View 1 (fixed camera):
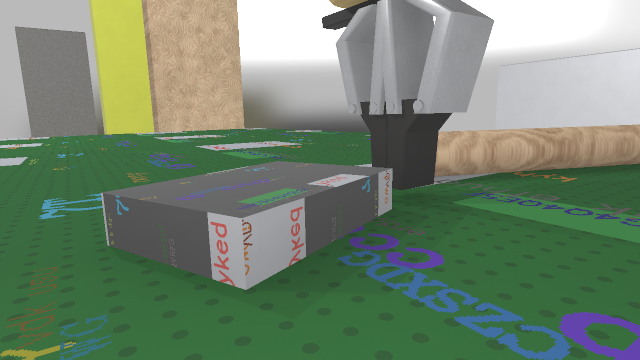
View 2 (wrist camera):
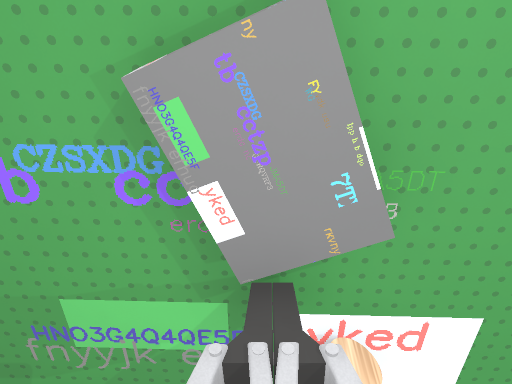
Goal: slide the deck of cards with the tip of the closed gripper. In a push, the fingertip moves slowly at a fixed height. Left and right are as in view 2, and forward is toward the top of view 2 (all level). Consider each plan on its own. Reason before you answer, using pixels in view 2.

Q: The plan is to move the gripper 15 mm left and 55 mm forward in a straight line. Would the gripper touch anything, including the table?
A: Path of the gripper's tip: (272, 301) to (235, 194)
Height above the table: 6 mm to 6 mm
After 10 mm, a finger hits the deck of cards at (242, 283).
Answer: Yes

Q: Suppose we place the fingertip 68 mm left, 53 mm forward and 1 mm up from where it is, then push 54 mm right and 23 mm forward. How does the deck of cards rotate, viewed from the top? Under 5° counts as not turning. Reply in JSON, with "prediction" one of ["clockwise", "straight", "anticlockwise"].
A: Center of mass: (271, 155)
Path: (98, 199) to (235, 145)
Looking along the push, its line passes 8 mm left of the center of mass.
Pushing on the left turns it clockwise.
Answer: {"prediction": "clockwise"}

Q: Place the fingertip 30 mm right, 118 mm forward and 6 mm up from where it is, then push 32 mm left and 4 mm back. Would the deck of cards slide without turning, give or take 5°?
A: Center of mass: (271, 155)
Path: (389, 8) to (273, 23)
Looking along the push, its line passes 42 mm right of the center of mass.
Pushing on the right turns it counterclockwise.
Answer: No.
